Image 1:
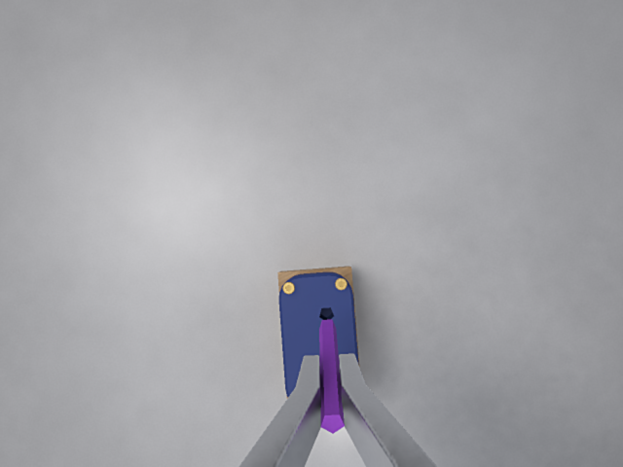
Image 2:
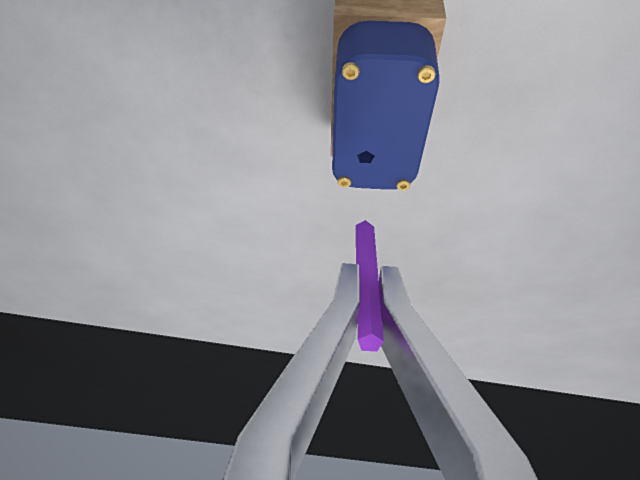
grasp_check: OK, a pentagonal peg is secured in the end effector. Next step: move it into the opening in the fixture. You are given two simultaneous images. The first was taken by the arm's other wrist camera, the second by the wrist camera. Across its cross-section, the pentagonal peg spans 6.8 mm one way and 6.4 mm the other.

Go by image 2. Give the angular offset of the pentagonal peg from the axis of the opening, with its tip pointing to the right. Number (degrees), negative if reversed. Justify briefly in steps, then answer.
Tip at (364, 228)
50 mm back along its center line: (369, 327)
If it were straight, that would be at (361, 362)
The difference has a component of 6.5 px to the right
At about 3.56 px/mm, that's 6.5 / 3.56 = 1.8 mm
Its tail end leans asin(1.8 / 50) = 2° that way, so its tip points to the left
So: -2
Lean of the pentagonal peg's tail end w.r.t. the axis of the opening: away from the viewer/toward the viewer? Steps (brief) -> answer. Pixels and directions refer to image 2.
If it were straight, the pentagonal peg would be seen about 52° from end-on
It's seen about 32° from end-on
Its tail end leans 52 - 32 = 20° toward the viewer, so its tip points away from the viewer
So: Toward
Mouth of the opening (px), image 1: (326, 314)
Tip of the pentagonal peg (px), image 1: (327, 326)
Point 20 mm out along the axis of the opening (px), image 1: (327, 320)
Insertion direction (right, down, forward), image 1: [0.02, 0.05, 1.00]
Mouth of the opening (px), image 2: (365, 157)
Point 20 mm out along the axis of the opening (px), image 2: (365, 194)
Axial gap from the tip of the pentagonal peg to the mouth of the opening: 36.3 mm
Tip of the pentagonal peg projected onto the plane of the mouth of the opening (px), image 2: (365, 157)
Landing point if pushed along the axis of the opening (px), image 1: (326, 314)
